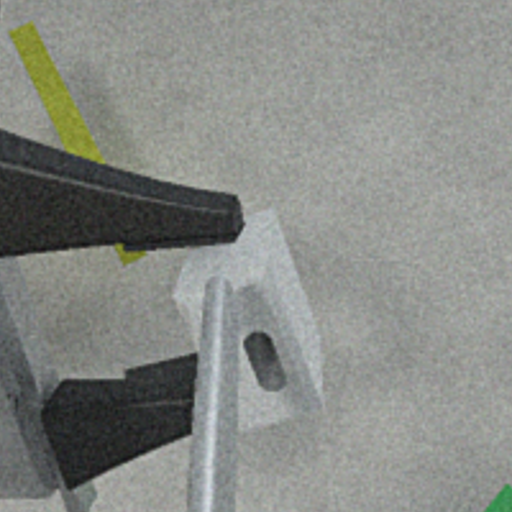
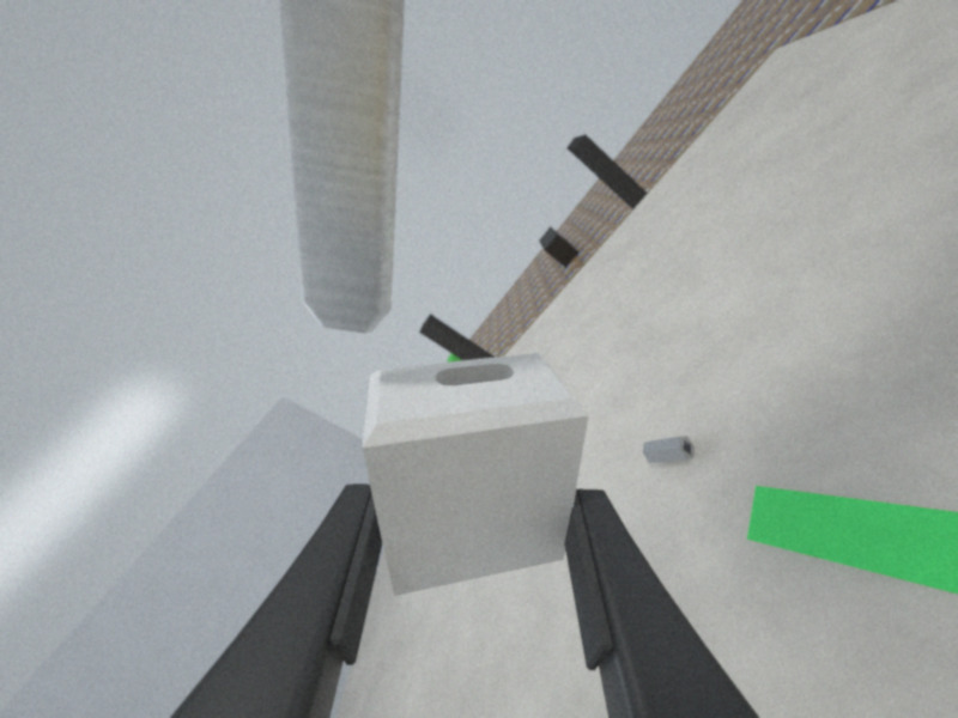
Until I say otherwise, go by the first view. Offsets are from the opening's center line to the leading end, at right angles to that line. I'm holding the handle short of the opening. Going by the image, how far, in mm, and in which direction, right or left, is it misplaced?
10.2 mm, left
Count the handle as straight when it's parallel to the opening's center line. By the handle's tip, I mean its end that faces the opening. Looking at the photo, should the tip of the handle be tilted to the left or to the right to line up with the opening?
To the right.
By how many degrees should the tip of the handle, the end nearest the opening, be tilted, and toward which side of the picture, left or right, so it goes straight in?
4° to the right
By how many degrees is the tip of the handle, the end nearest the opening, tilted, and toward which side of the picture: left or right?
4° to the left
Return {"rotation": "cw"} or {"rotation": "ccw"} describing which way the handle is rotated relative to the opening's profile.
{"rotation": "cw"}
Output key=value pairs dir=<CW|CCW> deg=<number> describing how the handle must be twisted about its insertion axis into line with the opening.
dir=CCW deg=12
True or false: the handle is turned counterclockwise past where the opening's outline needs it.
False
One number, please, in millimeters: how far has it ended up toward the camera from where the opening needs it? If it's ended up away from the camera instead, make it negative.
+18.4 mm
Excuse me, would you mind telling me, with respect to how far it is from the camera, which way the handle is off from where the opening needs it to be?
Too near the camera
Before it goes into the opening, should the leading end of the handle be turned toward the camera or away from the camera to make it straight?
away
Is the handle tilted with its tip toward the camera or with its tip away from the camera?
It's tilted 9° with its tip toward the camera.
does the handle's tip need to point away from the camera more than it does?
yes
